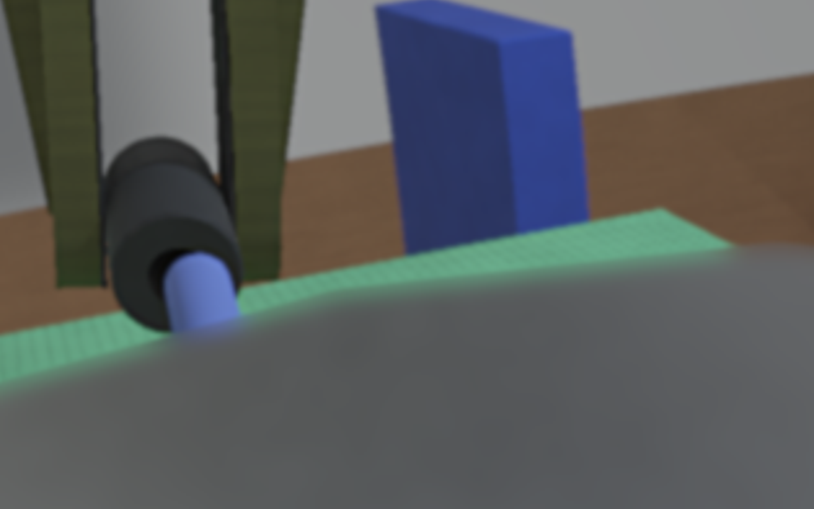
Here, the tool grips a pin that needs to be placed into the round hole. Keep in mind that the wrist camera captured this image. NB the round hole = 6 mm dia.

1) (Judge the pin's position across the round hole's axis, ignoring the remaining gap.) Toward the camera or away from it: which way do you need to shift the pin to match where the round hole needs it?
Away
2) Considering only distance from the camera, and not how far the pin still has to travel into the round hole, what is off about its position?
It is too close to the camera
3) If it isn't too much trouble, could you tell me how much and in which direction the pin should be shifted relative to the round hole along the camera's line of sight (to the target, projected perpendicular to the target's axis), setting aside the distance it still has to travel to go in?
5 mm away from the camera
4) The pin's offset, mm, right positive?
2 mm
